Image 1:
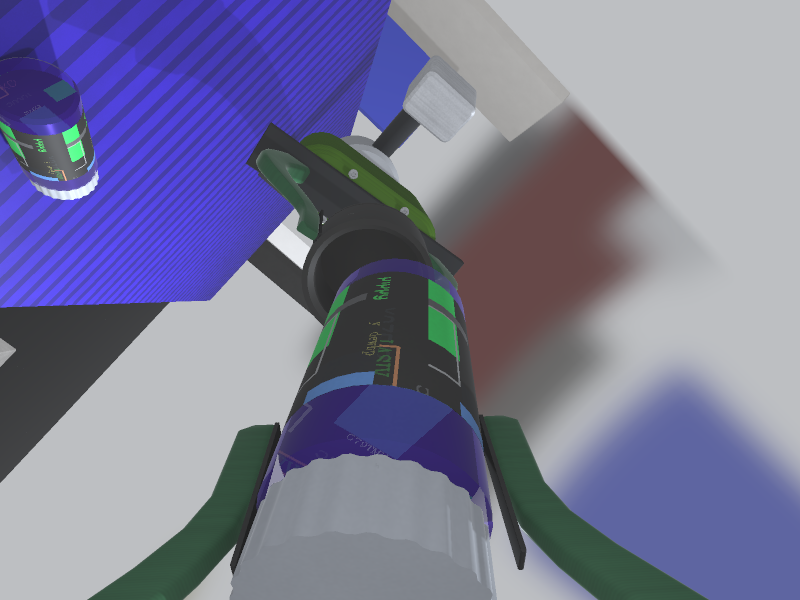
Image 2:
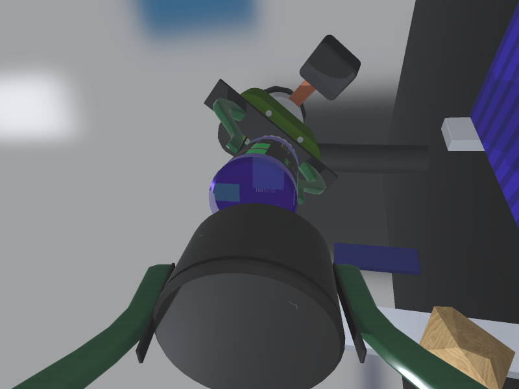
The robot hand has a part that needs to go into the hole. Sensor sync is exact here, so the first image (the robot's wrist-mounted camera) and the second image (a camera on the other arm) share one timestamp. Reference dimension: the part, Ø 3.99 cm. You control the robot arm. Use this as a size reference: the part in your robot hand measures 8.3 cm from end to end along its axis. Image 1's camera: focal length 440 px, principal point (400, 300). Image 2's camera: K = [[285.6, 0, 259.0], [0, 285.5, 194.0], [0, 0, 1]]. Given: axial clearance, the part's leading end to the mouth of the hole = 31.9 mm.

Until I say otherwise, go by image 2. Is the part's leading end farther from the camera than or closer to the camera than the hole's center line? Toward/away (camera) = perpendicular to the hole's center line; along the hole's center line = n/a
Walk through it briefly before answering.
Image 2: leading end at (251, 202), hole at (258, 266)
Image 1: leading end at (398, 316), hole at (368, 284)
Let g be the gap along the axis, d the offset away from image 2's camera, and s the offset to the right in image 2
s ≈ -7.9 mm
In image 2 it looks 26.0 mm out along the axis: 0.66 g - 0.75 d - 0.04 s = 26.0
In image 1 it looks 9.1 mm out along the axis: 0.37 g + 0.86 d - 0.34 s = 9.1
Solving: g = 31.8 mm, d = -6.2 mm
Answer: Closer
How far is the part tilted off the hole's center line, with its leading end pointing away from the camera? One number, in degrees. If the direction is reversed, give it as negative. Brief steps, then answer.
Leading end at (251, 202)
50 mm back along its center line: (264, 173)
If it were straight, that would be at (262, 163)
The difference has a component of 9.6 px farther from the camera
At about 1.56 px/mm, that's 9.6 / 1.56 = 6.2 mm
Its back end leans asin(6.2 / 50) = 7° that way, so its leading end points closer to the camera
Answer: -7
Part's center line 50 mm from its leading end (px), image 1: (383, 439)
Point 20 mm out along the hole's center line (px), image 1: (367, 306)
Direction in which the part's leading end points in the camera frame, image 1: [0.06, -0.48, 0.88]
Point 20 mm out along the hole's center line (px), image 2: (263, 233)
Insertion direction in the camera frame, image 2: [-0.11, 0.44, -0.89]
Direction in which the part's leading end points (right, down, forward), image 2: [-0.13, 0.32, -0.94]
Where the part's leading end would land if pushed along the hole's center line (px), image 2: (239, 247)
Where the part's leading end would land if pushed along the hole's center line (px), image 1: (394, 278)
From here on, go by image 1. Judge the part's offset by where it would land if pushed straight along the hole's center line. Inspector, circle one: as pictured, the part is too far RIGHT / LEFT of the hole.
Right
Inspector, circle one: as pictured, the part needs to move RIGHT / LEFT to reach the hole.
Left
